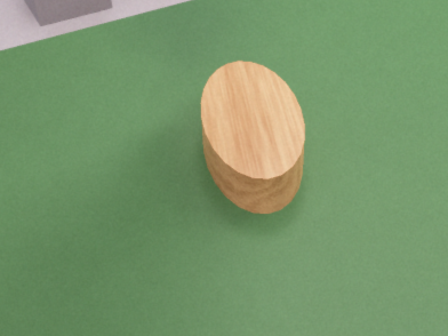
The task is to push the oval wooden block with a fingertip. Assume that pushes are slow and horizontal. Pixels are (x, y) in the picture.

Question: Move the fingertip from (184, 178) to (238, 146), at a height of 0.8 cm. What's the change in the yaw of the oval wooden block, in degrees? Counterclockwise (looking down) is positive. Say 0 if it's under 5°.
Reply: 0

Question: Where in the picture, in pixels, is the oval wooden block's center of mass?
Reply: (251, 130)

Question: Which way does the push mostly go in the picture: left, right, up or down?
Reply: right
